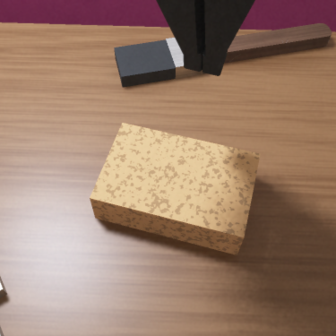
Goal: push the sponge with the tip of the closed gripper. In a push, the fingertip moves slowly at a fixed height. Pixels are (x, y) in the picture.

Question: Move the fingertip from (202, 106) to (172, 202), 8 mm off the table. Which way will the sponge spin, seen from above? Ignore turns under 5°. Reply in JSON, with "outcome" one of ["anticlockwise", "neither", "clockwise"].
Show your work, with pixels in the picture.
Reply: In the picture, it goes mostly down.
The center of mass is at (177, 186). Projected to the push's height, it's at (176, 190).
The push's line passes through the center of mass.
Pushing down, through the center of mass, slides it with almost no turn.
Answer: {"outcome": "neither"}
